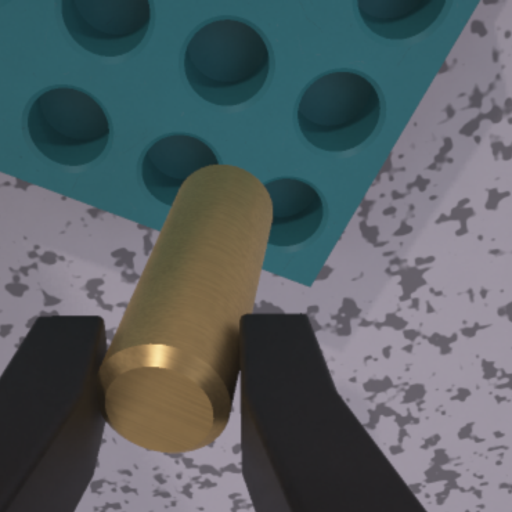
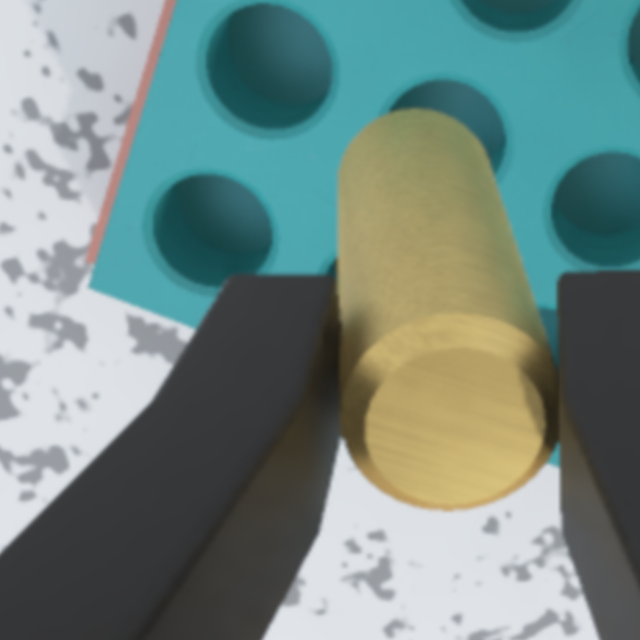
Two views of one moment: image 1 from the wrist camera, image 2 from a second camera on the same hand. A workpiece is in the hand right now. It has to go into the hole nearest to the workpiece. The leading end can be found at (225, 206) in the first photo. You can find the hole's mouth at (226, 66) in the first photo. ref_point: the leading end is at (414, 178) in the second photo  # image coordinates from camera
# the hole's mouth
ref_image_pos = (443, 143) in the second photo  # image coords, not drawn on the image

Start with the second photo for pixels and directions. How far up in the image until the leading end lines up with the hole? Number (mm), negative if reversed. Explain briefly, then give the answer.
Leading end at (414, 178), hole at (443, 143)
Gap along the axis ≈ 49.9 mm
Pushed straight in, it lands at (442, 83)
Its miss has a component of 59.4 px up in the image
Scale that way ≈ 6.29 px/mm
Offset = 59.4 / 6.29 = 9.4 mm
Answer: -9.4
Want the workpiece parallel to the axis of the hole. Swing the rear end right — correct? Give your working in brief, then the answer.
Leading end at (414, 178)
50 mm back along its center line: (445, 366)
If it were straight, that would be at (363, 349)
The difference has a component of 80.3 px right
At about 11.47 px/mm, that's 80.3 / 11.47 = 7.0 mm
Its rear end leans asin(7.0 / 50) = 8° that way, so its leading end points left
Answer: no
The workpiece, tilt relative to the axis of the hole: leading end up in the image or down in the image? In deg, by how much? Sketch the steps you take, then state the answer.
Leading end at (414, 178)
50 mm back along its center line: (445, 366)
If it were straight, that would be at (363, 349)
The difference has a component of 19.1 px down in the image
At about 10.43 px/mm, that's 19.1 / 10.43 = 1.8 mm
Its rear end leans asin(1.8 / 50) = 2° that way, so its leading end points up in the image
Answer: up, 2 degrees
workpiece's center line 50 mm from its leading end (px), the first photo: (175, 361)
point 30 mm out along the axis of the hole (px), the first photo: (226, 117)
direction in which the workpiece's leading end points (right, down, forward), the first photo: [0.15, -0.60, 0.79]
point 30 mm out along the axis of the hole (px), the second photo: (428, 202)
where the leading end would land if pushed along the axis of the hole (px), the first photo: (226, 106)
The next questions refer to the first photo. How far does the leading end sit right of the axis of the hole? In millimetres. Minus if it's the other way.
-0.1
